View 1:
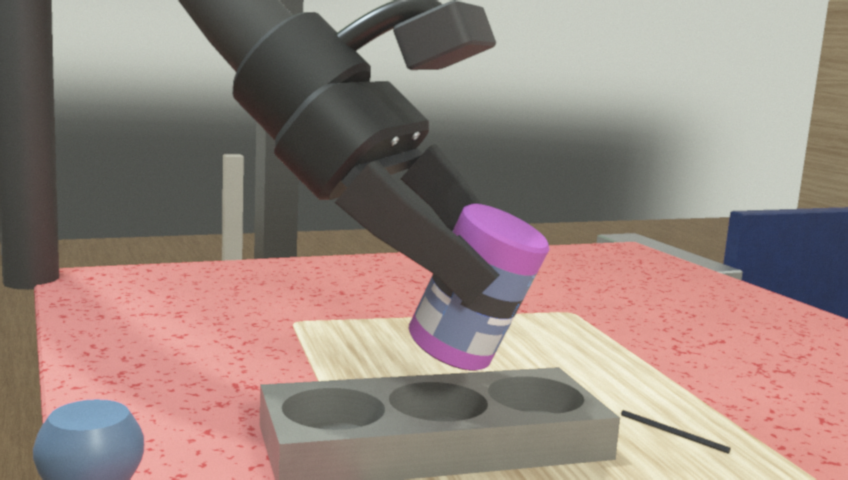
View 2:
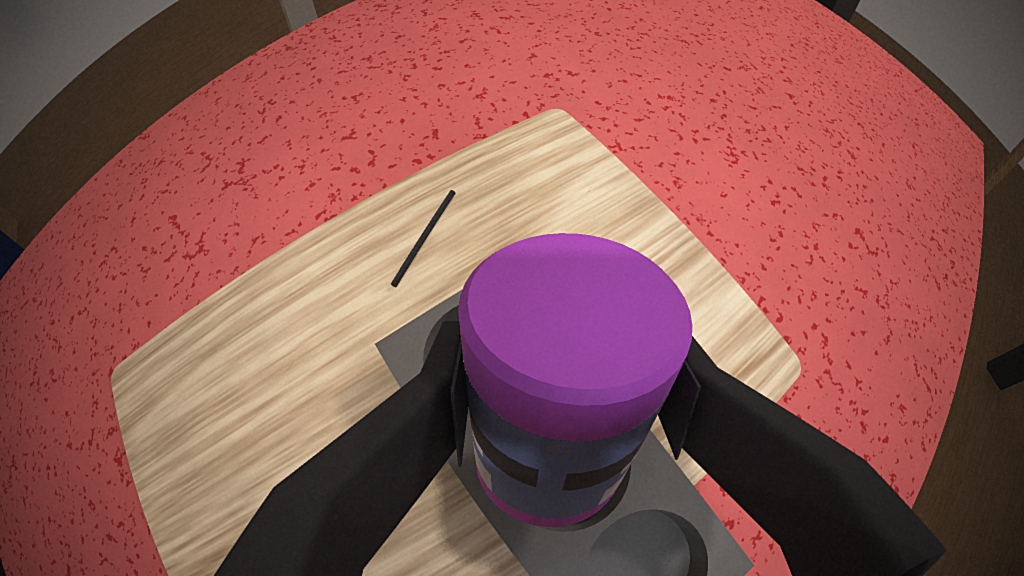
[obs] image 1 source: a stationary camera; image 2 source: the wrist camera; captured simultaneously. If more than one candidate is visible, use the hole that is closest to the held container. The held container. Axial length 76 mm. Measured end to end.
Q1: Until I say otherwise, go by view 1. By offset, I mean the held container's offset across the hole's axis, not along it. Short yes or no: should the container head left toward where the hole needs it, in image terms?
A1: Yes
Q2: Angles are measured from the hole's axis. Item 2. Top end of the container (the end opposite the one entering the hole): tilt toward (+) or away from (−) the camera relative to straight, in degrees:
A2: 6°
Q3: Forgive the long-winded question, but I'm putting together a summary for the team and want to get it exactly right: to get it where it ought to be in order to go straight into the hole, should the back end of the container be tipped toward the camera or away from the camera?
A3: Away
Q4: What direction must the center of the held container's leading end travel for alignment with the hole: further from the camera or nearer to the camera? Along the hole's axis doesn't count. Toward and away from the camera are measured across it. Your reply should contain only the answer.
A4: Nearer
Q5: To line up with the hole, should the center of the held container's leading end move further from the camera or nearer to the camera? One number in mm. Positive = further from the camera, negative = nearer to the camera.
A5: -9
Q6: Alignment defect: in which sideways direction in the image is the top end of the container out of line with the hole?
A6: Right
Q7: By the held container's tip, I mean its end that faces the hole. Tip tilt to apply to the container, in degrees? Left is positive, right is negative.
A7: -21°
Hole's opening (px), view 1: (438, 400)
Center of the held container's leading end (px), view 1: (448, 346)
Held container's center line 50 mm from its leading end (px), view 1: (487, 267)
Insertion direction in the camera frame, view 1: [-0.06, 0.97, 0.22]
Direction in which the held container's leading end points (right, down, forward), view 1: [-0.40, 0.86, 0.32]
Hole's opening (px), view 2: (566, 466)
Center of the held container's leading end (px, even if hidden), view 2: (549, 460)
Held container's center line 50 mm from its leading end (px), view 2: (566, 373)
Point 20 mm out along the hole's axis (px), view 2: (573, 463)
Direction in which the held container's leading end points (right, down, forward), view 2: [-0.01, 0.73, 0.68]
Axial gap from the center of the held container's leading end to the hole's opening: 28 mm
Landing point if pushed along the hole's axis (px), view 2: (543, 464)
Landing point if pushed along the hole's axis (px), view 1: (445, 394)
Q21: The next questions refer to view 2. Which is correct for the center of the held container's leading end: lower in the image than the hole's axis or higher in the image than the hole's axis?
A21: Higher
